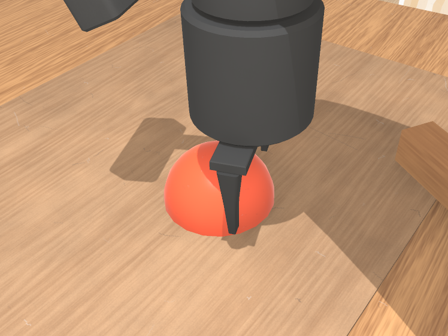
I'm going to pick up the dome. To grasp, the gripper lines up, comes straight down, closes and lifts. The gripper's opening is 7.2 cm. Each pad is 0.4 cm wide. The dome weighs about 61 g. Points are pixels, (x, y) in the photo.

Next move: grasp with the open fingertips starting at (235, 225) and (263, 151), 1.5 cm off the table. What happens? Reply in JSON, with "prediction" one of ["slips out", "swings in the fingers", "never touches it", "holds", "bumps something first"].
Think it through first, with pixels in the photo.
Way in: clear.
The fingers overlap it by 1.6 cm from their tips.
They meet a corner or a slope.
That's too steep for friction to hold.
Answer: {"prediction": "slips out"}
